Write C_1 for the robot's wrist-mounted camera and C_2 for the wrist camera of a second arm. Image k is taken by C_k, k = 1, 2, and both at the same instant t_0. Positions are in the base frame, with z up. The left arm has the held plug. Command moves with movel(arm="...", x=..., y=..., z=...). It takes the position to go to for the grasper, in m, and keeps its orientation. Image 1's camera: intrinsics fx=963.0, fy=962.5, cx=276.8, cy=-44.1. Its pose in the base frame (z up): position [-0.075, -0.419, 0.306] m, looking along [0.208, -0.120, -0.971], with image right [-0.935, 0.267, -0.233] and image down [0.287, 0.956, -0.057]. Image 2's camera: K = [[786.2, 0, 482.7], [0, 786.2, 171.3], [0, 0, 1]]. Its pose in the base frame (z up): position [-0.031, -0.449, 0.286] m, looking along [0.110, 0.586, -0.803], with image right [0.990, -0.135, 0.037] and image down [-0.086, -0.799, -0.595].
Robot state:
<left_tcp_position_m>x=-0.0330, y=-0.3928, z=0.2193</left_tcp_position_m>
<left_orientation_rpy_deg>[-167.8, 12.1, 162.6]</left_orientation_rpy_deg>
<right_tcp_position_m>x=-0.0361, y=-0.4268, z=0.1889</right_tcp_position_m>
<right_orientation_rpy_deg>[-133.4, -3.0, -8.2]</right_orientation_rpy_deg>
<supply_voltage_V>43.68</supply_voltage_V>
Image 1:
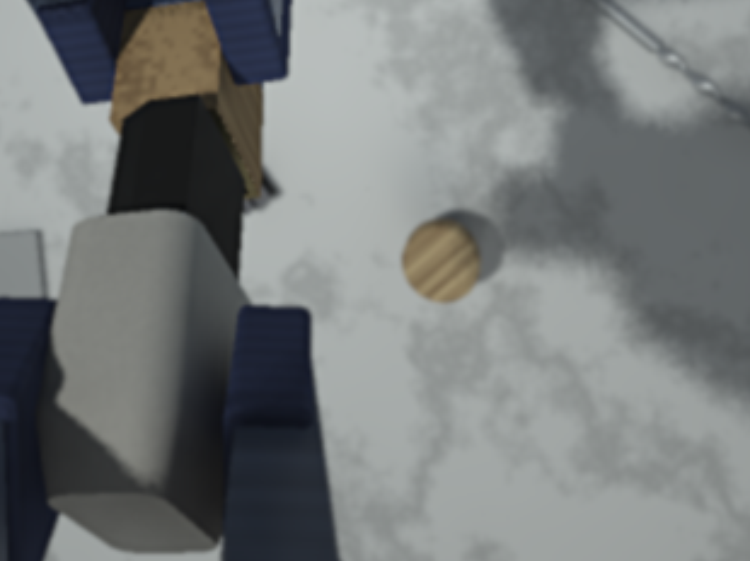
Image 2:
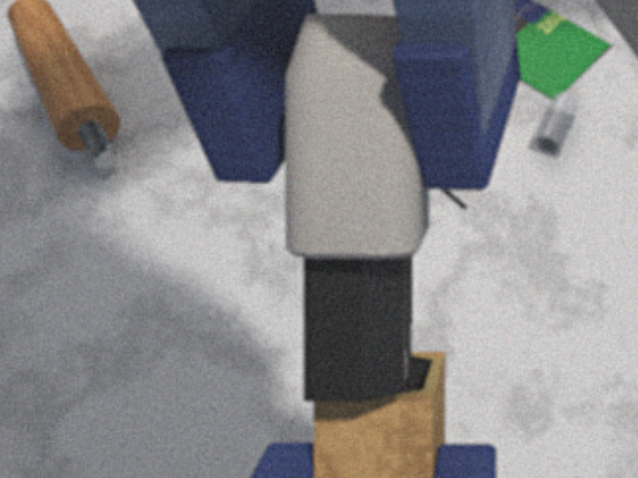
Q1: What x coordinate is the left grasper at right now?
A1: -0.0330 m

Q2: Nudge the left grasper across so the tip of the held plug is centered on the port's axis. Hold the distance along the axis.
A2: movel(arm="left", x=-0.0306, y=-0.3889, z=0.2140)

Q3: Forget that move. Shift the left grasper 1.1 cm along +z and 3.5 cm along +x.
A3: movel(arm="left", x=0.0020, y=-0.3928, z=0.2303)
